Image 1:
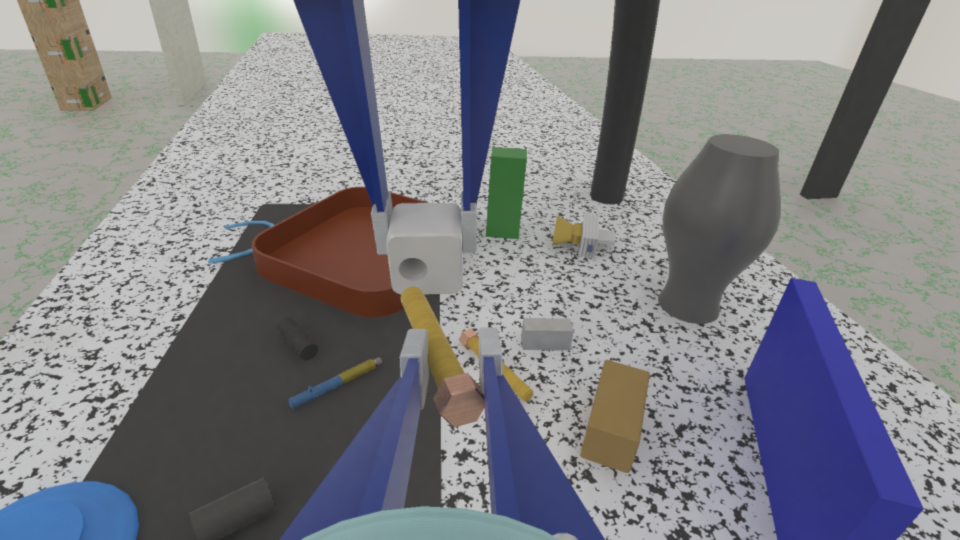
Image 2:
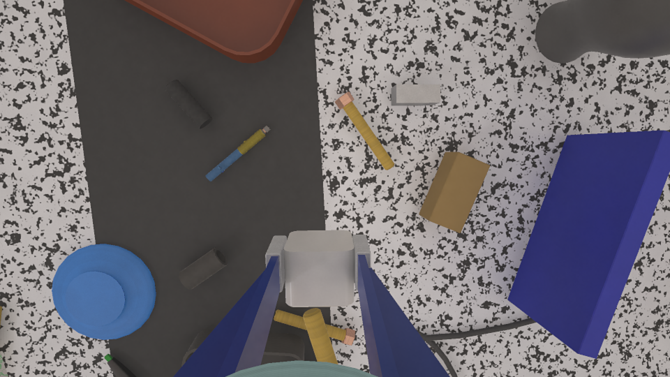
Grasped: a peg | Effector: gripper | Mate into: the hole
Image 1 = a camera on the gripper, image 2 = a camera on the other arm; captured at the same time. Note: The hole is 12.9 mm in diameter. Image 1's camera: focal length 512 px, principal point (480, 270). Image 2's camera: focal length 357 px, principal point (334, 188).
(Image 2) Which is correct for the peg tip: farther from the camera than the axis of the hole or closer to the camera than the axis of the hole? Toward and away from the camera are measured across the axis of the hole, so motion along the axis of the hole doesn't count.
farther

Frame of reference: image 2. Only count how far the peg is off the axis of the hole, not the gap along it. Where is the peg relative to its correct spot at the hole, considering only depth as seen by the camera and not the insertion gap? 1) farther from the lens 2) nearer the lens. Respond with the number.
1

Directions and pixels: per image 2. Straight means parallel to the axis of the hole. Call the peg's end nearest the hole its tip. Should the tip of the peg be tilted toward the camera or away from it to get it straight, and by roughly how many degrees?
Toward the camera, 12°

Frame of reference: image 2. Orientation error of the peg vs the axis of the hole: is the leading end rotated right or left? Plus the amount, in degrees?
17° left

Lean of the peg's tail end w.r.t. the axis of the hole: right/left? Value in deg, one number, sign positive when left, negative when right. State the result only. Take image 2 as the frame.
-17

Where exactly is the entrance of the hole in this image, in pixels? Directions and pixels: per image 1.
(413, 269)

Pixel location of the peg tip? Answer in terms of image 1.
(411, 295)

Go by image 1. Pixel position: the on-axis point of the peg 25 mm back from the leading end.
(425, 325)

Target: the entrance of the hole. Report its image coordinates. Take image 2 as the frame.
(309, 290)

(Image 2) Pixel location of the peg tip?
(310, 311)

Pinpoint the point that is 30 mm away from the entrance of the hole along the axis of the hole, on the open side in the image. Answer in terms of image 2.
(311, 343)

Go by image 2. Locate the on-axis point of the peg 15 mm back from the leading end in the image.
(319, 338)

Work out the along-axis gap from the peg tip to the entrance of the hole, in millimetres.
13.7

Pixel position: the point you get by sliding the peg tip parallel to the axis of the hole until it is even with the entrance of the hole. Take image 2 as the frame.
(310, 286)

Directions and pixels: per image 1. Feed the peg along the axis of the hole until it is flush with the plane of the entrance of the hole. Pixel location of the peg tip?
(414, 276)
